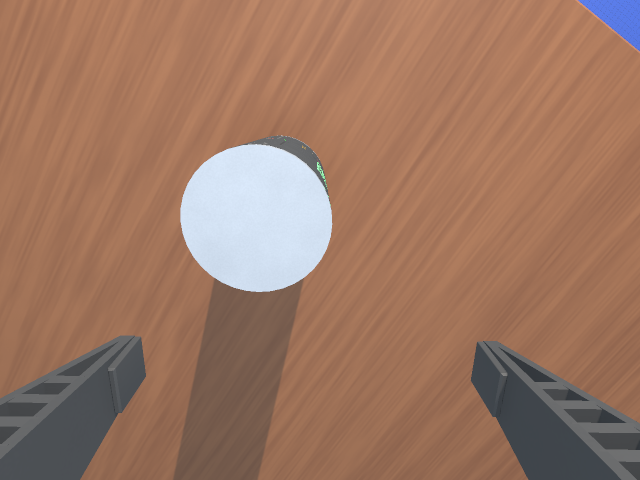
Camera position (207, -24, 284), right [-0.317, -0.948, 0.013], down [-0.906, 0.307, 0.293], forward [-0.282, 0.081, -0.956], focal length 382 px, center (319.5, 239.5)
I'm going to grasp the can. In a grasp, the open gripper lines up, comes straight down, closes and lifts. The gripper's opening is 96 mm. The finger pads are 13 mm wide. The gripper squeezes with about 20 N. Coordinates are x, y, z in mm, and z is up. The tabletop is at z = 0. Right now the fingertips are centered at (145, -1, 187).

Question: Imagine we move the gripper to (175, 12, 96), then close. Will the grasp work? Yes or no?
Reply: Yes

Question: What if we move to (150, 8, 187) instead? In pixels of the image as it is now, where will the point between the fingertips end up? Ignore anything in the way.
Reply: (274, 354)

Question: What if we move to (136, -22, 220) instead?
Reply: (412, 461)

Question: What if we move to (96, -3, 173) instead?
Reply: (358, 445)

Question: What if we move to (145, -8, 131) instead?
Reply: (326, 276)

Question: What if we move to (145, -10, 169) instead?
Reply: (335, 319)

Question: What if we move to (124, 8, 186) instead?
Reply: (304, 421)

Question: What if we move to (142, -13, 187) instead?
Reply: (350, 358)
